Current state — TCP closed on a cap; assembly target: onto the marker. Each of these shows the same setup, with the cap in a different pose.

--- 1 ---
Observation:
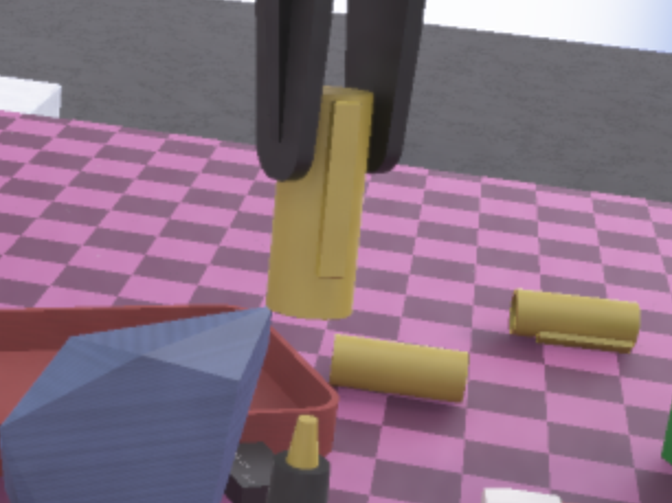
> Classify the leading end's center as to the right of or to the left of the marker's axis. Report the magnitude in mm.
Left, 2.9 mm
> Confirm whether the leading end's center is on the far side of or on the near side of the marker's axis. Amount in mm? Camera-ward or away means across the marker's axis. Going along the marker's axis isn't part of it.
Far side, 3.4 mm
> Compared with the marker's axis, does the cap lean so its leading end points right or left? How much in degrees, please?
Right, 2°
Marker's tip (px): (308,419)
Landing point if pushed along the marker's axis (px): (295,411)
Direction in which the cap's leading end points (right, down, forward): [-0.06, 0.98, 0.20]
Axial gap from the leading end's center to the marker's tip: 23.3 mm

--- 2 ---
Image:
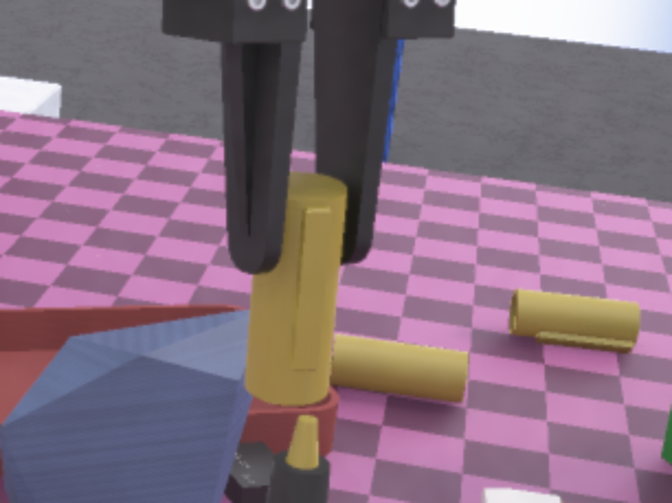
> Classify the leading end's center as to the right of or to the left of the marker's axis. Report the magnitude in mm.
Left, 5.5 mm
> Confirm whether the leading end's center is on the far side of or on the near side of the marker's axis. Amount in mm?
Far side, 7.8 mm
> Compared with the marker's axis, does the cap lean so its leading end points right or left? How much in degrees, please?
Right, 2°
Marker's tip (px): (308,419)
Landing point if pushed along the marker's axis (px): (284,401)
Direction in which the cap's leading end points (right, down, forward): [-0.03, 0.93, 0.37]
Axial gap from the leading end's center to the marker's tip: 3.2 mm

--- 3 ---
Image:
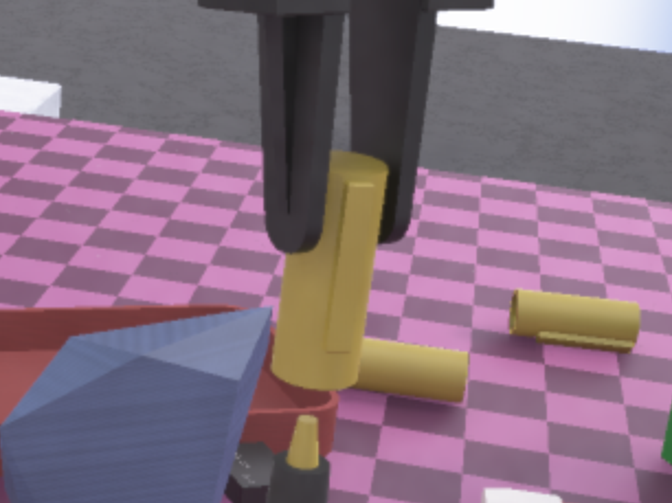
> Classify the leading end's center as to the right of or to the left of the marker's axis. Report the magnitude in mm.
0.0 mm
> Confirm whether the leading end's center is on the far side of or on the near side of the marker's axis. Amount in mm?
0.0 mm
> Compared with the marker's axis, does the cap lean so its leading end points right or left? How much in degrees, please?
0°
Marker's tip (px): (308,419)
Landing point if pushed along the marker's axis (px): (308,419)
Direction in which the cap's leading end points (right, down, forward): [-0.08, 0.94, 0.32]
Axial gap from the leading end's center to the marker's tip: 10.5 mm

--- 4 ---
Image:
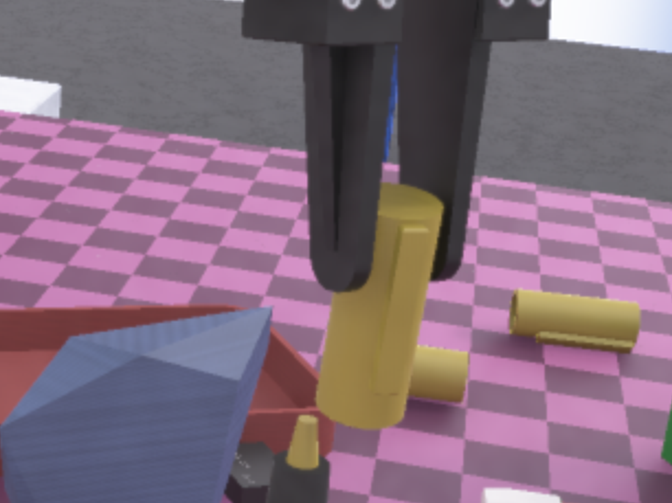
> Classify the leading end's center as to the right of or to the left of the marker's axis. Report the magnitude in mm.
Right, 10.1 mm
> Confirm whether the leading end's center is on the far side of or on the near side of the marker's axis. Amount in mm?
Near side, 8.8 mm
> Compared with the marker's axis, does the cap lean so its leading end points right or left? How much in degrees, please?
Left, 1°
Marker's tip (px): (308,419)
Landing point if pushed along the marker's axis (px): (354,443)
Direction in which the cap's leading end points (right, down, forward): [-0.08, 0.90, 0.42]
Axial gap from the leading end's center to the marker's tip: 8.2 mm

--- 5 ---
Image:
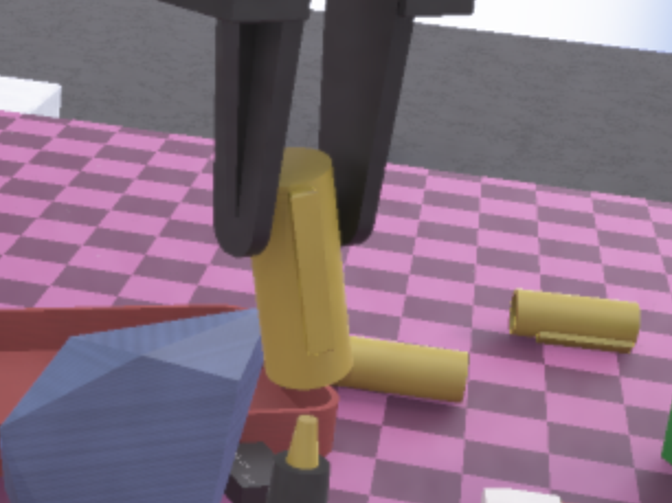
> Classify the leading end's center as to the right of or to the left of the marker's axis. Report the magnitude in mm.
Left, 1.3 mm
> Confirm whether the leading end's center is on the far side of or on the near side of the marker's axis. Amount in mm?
Near side, 2.4 mm
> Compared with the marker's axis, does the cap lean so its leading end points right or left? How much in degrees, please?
Right, 12°
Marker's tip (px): (308,419)
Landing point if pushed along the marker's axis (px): (301,422)
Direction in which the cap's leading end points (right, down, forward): [0.16, 0.88, 0.45]
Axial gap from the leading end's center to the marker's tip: 12.8 mm

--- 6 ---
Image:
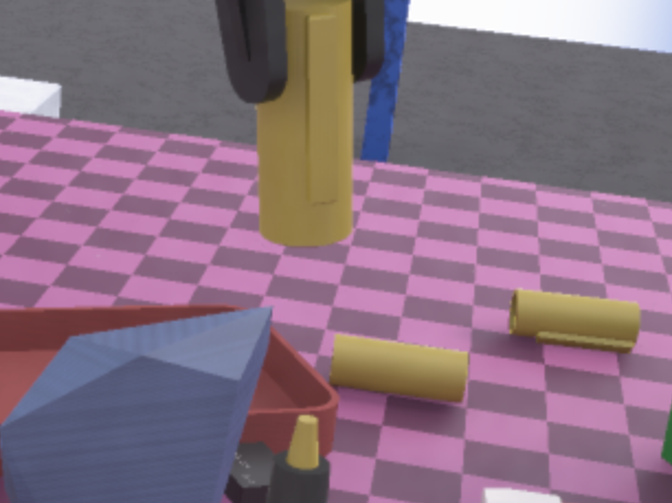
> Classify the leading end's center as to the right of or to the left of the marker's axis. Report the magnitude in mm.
Left, 5.4 mm
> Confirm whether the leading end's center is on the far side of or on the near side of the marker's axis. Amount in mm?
Near side, 14.7 mm
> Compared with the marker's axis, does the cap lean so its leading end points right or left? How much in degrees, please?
Right, 8°
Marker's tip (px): (308,419)
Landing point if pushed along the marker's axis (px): (278,444)
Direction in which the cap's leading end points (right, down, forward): [0.06, 0.93, 0.35]
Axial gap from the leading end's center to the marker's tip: 45.9 mm

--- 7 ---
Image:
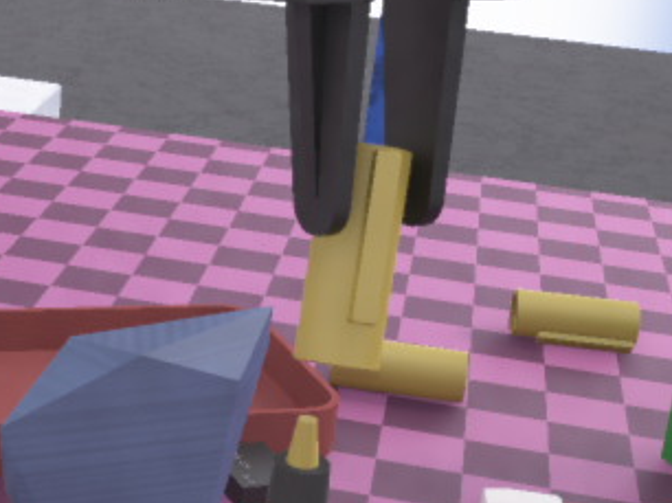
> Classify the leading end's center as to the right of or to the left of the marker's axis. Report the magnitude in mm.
Right, 4.2 mm
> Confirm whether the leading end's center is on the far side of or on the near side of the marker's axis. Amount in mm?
Far side, 2.0 mm
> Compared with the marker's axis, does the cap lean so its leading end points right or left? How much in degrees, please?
Left, 1°
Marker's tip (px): (308,419)
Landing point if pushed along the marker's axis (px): (328,418)
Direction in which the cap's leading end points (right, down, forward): [-0.15, 0.99, -0.01]
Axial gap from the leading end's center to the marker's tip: 12.4 mm

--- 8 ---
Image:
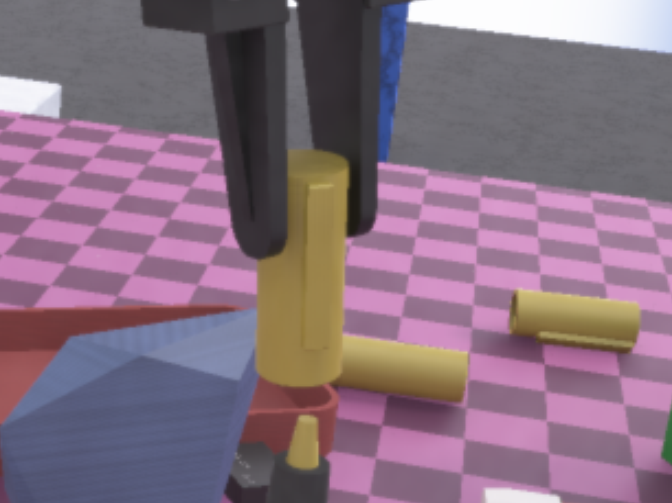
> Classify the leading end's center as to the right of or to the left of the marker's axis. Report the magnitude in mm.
Left, 3.3 mm
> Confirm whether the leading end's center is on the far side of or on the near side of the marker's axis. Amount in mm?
Far side, 3.9 mm
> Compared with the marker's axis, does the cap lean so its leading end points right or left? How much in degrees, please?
Right, 6°
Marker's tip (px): (308,419)
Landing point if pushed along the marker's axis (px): (293,409)
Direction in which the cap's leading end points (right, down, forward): [0.03, 0.93, 0.37]
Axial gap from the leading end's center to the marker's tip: 9.4 mm
